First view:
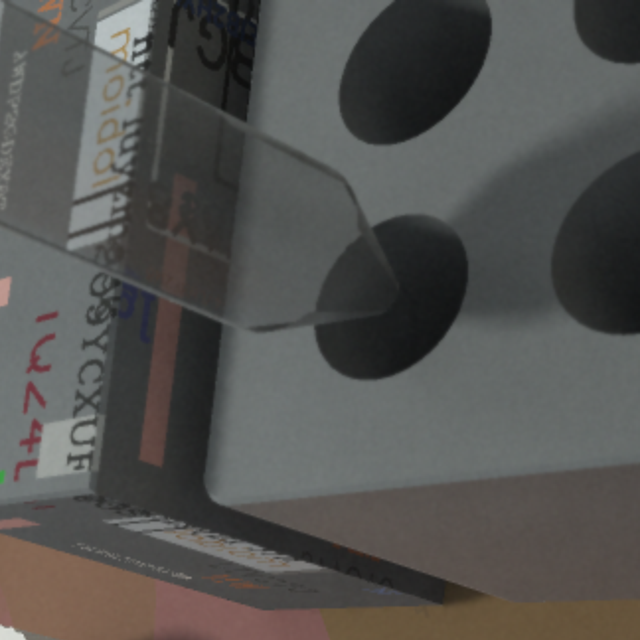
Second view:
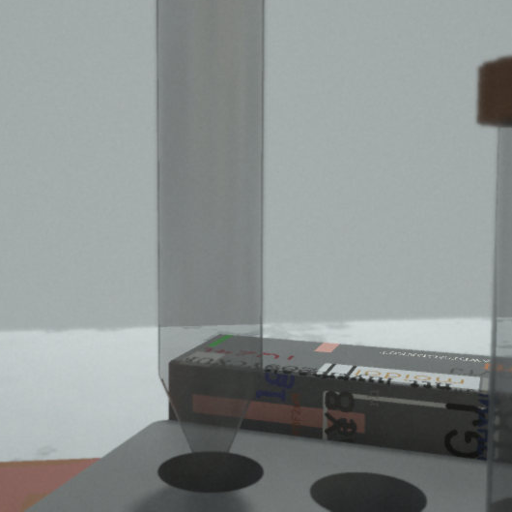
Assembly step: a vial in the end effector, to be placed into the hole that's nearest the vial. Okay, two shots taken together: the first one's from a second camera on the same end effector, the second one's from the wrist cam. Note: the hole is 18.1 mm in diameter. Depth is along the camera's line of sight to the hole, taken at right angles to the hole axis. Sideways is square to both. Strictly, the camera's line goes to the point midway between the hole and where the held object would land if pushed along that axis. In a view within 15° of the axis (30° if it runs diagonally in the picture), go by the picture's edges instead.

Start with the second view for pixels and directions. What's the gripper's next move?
It's lined up and straight, so guide it straight in.
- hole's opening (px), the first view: [387, 297]
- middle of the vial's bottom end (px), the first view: [380, 295]
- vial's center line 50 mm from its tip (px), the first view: [26, 129]
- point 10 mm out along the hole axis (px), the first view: [325, 268]
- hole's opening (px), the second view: [210, 470]
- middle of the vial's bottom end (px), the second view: [210, 463]
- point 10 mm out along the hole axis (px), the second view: [210, 413]
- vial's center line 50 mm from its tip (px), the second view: [210, 168]
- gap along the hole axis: 1.1 mm
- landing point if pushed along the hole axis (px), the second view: [210, 470]
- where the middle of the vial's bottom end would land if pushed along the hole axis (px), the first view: [387, 298]
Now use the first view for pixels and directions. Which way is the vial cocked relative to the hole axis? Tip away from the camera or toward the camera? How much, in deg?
0 degrees
